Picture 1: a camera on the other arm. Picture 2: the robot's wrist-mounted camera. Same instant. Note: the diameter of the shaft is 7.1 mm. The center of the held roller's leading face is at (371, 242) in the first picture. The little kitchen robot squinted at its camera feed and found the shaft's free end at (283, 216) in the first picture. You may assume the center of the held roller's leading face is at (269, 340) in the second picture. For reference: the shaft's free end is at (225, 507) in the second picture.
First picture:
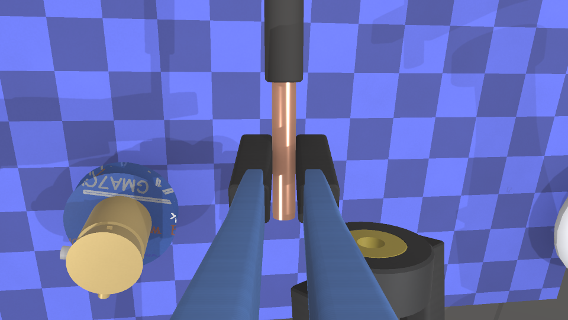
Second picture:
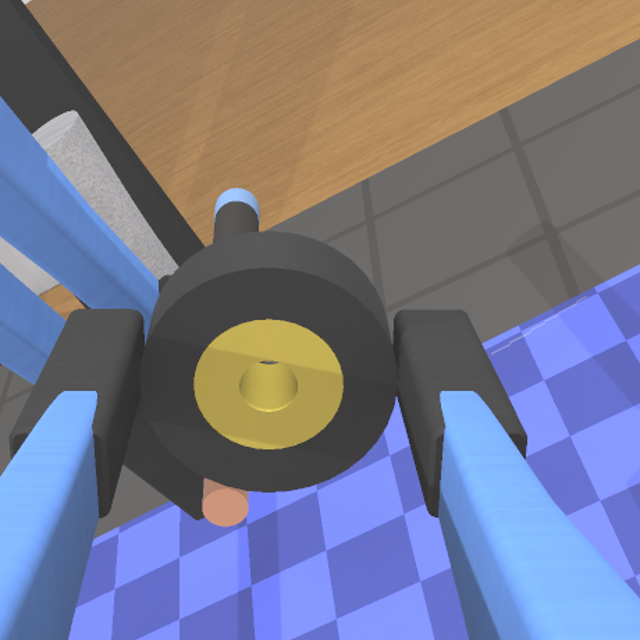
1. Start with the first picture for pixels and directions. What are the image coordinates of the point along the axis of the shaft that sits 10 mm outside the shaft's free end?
(283, 245)
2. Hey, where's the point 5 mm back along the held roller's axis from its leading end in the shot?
(370, 259)
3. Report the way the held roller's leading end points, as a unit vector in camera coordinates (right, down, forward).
[0.01, -0.97, -0.23]
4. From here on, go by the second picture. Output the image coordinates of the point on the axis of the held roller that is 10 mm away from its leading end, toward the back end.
(268, 375)
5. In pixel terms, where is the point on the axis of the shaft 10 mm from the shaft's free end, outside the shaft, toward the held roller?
(223, 549)
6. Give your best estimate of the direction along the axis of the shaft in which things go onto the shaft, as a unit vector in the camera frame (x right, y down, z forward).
[-0.02, -0.49, 0.87]
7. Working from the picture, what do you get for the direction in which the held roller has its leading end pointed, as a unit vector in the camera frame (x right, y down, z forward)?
[0.00, -0.48, 0.88]
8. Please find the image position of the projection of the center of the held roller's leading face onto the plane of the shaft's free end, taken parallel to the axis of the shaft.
(269, 338)
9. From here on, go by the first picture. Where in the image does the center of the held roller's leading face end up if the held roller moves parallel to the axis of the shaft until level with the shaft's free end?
(371, 240)
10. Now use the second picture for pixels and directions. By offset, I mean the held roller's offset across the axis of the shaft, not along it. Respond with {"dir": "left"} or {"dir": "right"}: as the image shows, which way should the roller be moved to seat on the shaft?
{"dir": "left"}
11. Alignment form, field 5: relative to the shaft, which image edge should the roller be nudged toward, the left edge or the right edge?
Left edge
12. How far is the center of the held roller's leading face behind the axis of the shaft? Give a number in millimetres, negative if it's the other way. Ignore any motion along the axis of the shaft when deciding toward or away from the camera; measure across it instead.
-29
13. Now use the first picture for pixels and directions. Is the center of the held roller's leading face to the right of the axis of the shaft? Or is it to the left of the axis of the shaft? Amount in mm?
right, 26 mm
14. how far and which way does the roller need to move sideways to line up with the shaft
26 mm left
